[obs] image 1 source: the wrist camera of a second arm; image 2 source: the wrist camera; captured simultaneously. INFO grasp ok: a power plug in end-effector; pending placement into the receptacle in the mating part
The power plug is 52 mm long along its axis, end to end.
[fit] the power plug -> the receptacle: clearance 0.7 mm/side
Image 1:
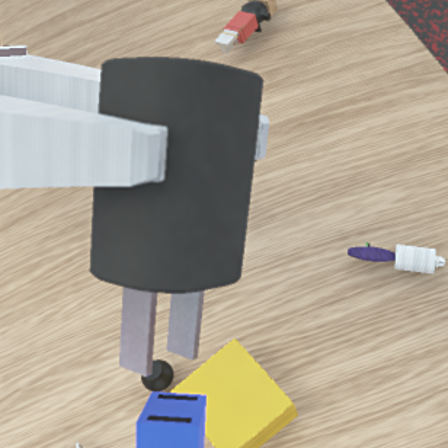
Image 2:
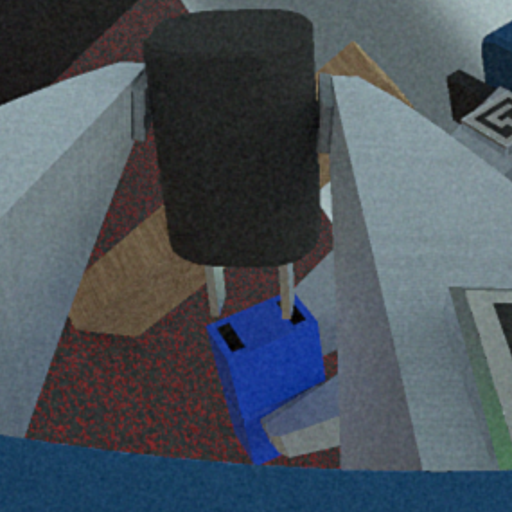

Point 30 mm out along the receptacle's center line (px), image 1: [179, 239]
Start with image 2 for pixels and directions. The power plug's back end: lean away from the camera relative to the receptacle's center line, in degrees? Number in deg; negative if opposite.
5
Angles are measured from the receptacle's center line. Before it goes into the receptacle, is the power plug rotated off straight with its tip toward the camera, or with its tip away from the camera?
It's rotated with its tip toward the camera.
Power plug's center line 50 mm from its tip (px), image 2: [229, 41]
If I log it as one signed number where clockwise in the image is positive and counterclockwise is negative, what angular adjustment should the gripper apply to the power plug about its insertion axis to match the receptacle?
-33°
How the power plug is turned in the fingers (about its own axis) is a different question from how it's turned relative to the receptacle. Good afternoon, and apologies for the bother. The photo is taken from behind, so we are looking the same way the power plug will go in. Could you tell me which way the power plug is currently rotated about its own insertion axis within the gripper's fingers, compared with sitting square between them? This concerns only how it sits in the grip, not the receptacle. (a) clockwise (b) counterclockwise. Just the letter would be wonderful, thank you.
a
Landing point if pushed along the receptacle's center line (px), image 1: [158, 403]
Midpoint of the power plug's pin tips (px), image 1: [159, 363]
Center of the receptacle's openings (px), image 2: [261, 324]
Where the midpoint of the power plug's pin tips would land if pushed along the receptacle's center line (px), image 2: [259, 337]
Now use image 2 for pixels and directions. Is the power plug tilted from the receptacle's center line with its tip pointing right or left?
Left
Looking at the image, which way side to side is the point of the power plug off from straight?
Left
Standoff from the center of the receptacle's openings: 7.6 mm
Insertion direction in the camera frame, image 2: [0.14, 0.87, 0.48]
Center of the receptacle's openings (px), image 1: [173, 407]
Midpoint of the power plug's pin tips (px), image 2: [253, 308]
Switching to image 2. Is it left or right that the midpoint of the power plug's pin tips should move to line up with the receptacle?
Right
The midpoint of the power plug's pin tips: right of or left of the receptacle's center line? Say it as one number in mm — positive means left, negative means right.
0.8
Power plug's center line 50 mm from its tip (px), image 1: [183, 78]
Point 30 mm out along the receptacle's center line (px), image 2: [235, 196]
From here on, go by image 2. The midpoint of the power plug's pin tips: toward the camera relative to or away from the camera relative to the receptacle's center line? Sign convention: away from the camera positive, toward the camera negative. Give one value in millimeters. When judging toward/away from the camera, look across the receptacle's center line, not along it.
-3.4
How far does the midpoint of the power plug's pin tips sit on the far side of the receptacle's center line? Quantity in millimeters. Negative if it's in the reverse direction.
-3.4
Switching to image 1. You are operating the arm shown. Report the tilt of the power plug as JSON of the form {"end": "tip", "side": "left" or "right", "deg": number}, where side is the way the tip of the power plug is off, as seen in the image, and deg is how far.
{"end": "tip", "side": "left", "deg": 3}
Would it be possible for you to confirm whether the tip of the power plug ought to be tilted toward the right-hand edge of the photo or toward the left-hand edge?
It ought to be tilted toward the right-hand edge.
